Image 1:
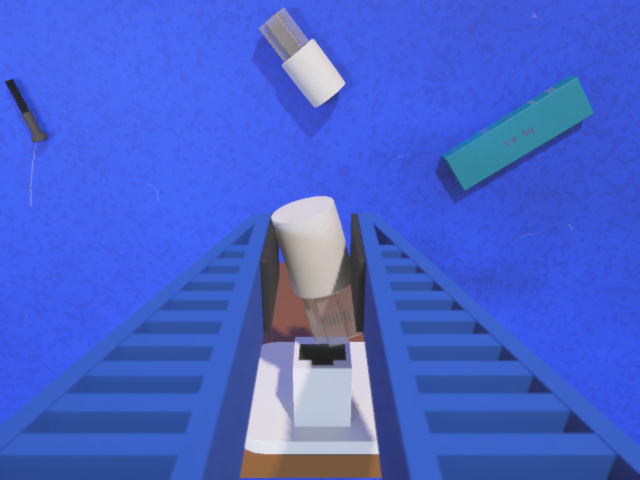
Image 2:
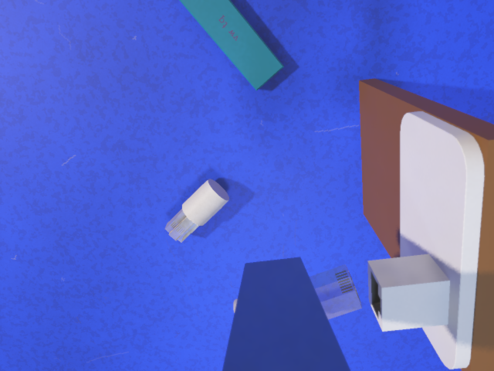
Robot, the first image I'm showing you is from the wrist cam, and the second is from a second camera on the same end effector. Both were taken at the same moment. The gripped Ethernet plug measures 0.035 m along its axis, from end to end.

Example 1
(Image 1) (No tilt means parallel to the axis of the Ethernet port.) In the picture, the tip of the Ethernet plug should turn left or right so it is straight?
left
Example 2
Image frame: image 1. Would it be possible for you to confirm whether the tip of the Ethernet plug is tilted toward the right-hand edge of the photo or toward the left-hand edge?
It is tilted toward the right-hand edge.
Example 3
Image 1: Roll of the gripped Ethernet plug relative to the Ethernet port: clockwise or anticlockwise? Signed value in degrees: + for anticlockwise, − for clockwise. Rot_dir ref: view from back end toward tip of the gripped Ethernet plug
0.0
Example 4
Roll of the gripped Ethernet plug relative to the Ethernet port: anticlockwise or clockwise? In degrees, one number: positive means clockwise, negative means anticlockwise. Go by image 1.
0.0
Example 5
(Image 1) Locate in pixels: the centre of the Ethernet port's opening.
(322,352)
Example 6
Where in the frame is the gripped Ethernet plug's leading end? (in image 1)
(338,332)
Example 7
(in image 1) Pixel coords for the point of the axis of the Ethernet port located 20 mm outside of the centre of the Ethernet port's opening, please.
(322,284)
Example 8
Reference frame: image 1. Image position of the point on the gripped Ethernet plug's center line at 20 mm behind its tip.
(319,266)
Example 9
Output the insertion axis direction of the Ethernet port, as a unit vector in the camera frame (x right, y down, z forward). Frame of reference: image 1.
[0.00, 0.92, 0.39]
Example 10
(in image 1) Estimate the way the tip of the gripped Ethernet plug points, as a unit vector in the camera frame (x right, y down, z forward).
[0.25, 0.89, 0.39]
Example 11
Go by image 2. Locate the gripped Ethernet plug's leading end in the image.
(354,285)
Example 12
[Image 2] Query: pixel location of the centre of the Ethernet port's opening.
(374,295)
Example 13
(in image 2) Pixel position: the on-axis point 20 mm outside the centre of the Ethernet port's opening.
(307,302)
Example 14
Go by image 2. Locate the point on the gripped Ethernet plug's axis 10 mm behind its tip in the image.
(321,296)
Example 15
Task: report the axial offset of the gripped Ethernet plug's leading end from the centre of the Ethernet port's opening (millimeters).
6.0
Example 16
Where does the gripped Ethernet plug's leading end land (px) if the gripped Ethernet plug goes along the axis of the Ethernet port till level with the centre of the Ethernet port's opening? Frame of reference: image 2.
(374,283)
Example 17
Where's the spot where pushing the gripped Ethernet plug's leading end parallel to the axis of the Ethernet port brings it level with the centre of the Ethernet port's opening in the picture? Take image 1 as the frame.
(338,352)
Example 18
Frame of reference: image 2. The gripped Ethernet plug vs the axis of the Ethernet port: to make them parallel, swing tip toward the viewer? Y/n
No
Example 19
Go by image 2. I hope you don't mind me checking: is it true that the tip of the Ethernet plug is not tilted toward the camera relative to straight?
No
